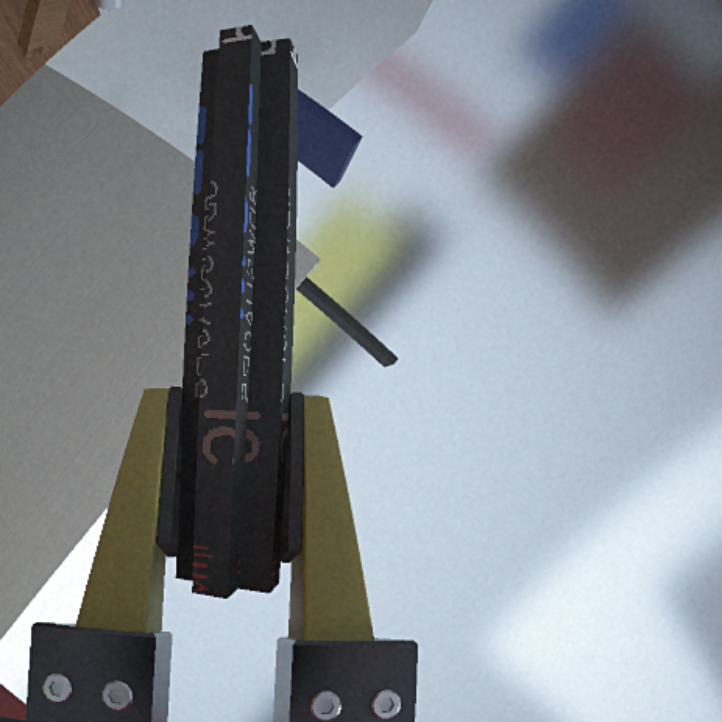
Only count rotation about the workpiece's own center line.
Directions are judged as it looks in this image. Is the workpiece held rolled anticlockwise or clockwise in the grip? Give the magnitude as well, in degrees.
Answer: Anticlockwise, 19 deg
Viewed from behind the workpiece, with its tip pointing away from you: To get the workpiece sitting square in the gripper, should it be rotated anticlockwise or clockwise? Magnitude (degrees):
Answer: Clockwise, 19 deg
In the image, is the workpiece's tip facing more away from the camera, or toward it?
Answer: Away
